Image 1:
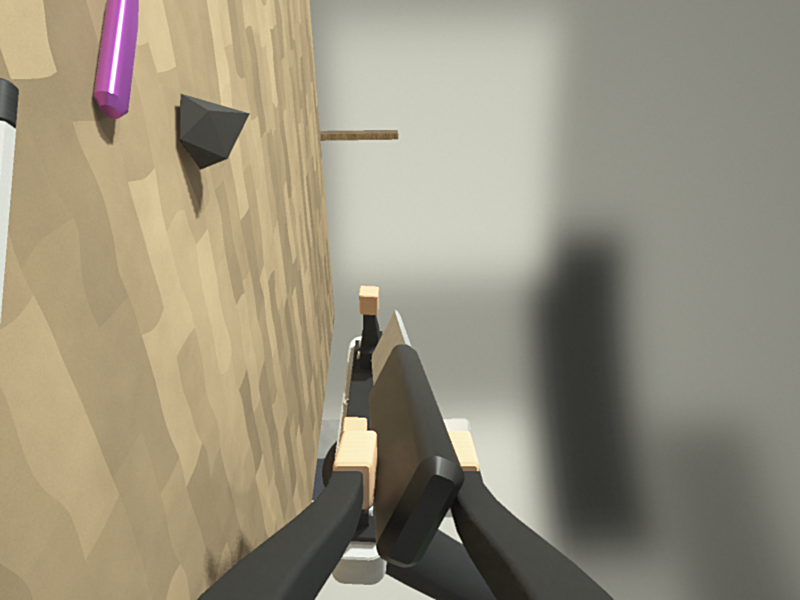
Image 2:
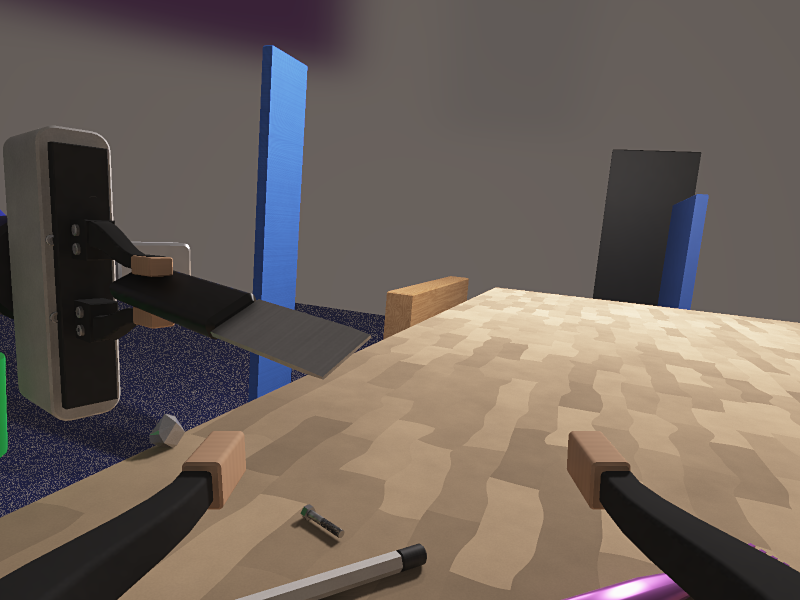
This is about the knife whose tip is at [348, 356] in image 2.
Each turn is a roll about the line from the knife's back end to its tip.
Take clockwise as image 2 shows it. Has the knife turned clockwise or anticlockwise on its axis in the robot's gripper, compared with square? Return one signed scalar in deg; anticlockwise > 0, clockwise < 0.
27

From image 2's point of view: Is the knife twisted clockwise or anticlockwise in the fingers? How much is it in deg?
anticlockwise, 27 degrees
